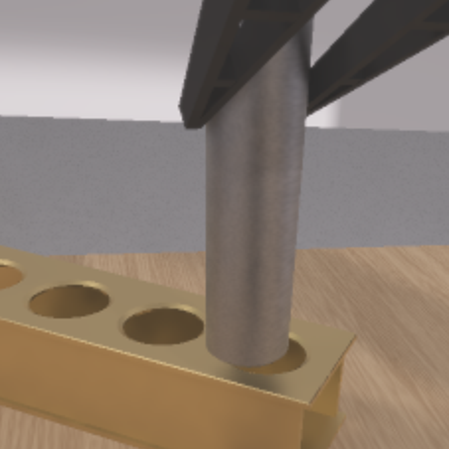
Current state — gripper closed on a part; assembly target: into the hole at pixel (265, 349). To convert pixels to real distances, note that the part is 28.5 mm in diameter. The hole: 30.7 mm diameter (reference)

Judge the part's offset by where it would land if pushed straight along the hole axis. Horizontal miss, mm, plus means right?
-6.7 mm

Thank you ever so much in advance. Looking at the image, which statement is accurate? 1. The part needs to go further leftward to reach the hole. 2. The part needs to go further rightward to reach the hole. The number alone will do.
2

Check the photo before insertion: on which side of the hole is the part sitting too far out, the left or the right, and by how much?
The left, 6.7 mm

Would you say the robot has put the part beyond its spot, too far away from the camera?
No

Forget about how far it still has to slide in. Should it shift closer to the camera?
No
